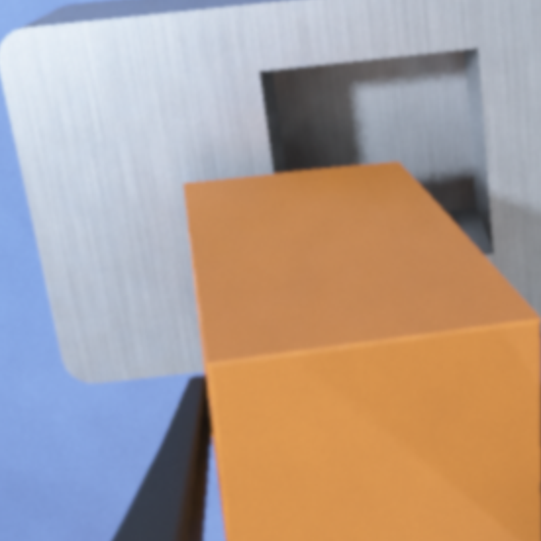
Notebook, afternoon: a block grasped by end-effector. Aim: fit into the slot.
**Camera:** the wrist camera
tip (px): [300, 272]
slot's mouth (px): [380, 165]
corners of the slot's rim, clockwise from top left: [258, 71], [478, 47], [493, 253], [287, 276]
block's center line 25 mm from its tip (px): [323, 329]
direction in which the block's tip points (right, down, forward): [-0.22, -0.29, 0.93]
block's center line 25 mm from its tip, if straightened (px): [294, 333]
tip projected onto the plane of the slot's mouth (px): [301, 261]

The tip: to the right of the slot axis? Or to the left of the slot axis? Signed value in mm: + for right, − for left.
-13.2

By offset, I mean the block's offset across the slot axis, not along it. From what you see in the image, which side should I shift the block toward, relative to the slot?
The right

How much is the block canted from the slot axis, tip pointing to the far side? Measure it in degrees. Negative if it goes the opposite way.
1

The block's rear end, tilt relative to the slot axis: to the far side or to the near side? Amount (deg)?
1 degree to the near side

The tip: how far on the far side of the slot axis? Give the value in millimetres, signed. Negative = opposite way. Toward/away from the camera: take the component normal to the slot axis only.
17.3

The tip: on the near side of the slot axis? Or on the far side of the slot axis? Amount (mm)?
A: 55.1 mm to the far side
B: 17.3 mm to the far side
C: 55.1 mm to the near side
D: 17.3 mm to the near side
B

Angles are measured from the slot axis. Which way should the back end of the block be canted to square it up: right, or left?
It should be canted left.

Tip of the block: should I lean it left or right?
Right.

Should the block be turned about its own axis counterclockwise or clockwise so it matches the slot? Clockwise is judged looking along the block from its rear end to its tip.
counterclockwise

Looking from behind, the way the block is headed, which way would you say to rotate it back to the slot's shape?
Counterclockwise.
